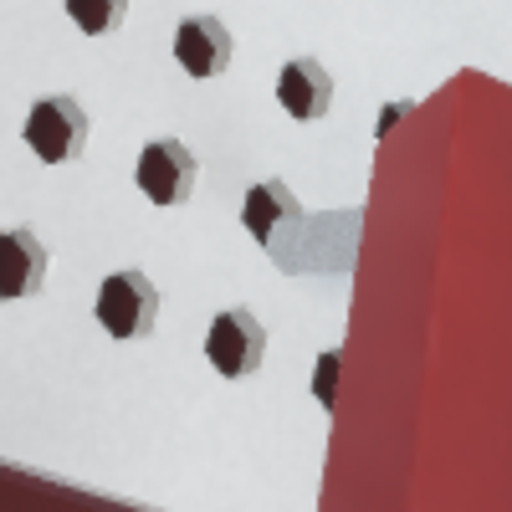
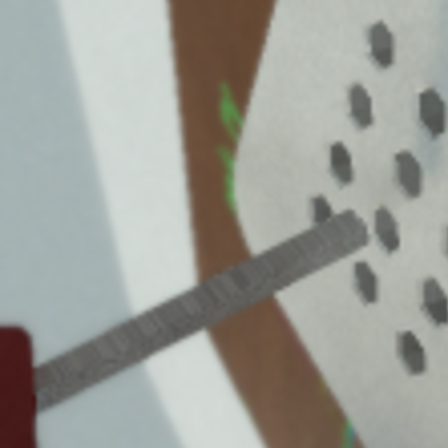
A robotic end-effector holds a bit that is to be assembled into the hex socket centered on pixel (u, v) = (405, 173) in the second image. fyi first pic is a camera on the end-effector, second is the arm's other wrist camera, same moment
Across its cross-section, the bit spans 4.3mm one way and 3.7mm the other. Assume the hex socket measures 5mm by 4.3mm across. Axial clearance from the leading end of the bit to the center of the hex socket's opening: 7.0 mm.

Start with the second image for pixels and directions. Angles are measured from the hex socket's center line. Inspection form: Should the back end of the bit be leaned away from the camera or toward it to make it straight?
The back end should be leaned 3° toward the camera.
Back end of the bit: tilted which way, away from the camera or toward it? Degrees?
Away from the camera, 3°
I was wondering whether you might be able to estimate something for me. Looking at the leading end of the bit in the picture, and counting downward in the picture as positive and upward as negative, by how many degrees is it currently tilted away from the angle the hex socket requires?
-11°
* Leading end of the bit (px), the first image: [292, 244]
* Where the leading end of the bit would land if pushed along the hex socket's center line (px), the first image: [244, 255]
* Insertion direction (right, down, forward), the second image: [0.94, -0.19, 0.29]
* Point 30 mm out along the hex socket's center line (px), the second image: [118, 244]
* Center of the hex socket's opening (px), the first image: [274, 212]
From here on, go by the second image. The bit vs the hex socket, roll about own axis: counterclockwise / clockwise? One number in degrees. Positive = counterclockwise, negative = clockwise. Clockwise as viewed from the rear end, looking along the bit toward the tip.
0
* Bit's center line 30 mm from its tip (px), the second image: [78, 369]
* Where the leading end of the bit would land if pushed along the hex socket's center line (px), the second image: [421, 210]
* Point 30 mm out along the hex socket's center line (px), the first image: [508, 151]
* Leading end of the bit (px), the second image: [357, 226]
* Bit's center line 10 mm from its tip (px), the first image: [340, 240]
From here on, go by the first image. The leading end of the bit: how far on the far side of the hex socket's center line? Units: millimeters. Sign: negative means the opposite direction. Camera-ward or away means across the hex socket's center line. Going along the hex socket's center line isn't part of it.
-3.0
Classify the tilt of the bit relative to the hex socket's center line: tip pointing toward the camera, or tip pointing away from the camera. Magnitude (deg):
Away, 12 degrees
